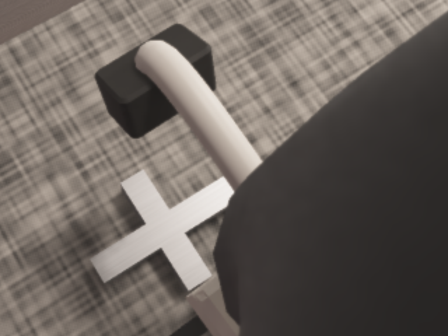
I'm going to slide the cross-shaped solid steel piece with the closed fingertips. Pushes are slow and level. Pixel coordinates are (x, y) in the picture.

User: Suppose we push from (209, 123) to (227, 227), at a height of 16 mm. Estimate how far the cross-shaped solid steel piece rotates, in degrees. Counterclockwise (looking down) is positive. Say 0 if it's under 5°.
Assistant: -37
